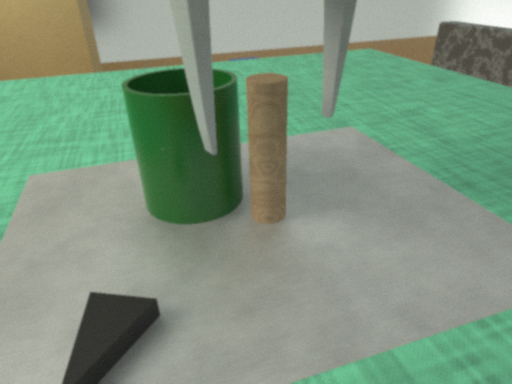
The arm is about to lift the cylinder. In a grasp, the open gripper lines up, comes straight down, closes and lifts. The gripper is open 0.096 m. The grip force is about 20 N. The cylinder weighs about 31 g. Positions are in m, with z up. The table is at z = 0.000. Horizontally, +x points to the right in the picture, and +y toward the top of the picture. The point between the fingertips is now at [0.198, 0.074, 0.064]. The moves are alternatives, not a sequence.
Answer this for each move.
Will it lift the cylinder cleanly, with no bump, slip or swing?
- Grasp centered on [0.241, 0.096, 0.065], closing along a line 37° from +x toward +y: No.
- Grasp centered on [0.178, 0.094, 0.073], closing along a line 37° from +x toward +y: No.
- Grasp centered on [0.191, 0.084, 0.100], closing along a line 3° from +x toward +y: No.
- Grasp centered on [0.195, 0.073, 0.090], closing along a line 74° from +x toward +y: Yes.
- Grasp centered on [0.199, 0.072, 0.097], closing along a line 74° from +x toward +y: Yes.
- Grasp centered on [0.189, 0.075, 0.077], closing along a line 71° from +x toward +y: Yes.
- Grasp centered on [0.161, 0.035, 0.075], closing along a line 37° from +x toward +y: No.
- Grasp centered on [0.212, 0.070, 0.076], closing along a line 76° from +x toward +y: No.
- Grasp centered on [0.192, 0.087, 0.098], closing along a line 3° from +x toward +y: No.
